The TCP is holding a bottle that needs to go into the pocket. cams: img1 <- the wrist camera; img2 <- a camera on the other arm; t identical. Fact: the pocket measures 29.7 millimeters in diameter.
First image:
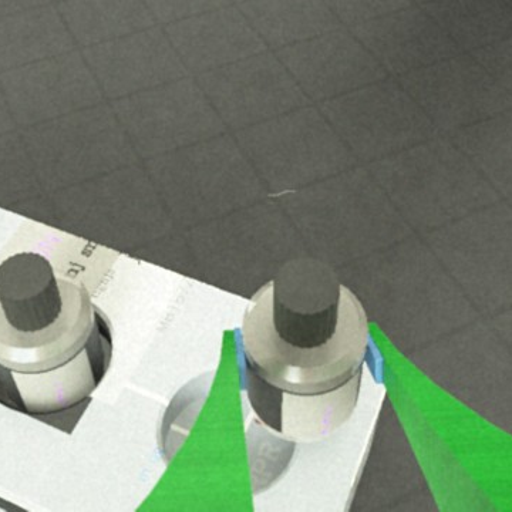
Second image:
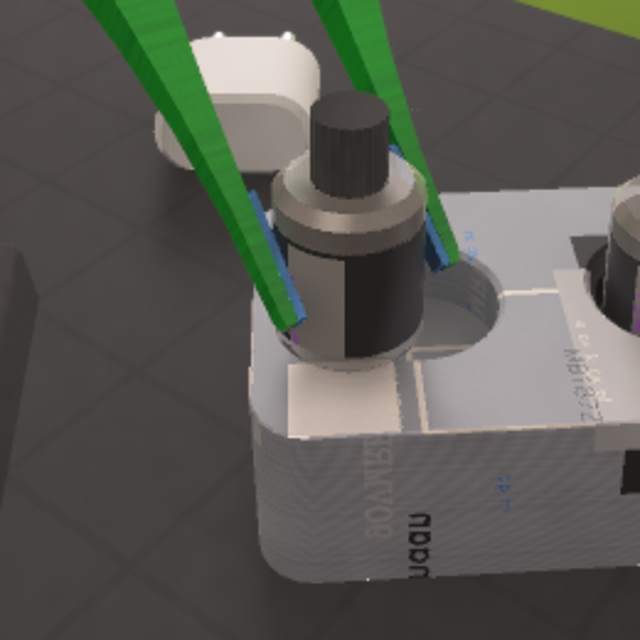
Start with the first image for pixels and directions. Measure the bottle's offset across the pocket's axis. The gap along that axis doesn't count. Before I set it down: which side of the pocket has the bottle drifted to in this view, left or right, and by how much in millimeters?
Right, 15.5 millimeters

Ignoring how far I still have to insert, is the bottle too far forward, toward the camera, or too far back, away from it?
It's too far back.

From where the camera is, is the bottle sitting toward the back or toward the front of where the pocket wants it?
back

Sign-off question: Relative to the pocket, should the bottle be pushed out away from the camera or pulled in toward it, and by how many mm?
In toward the camera, 7.2 mm

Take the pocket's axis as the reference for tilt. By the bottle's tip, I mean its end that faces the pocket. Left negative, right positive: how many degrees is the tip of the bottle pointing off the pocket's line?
2°

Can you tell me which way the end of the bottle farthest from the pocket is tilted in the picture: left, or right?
Left
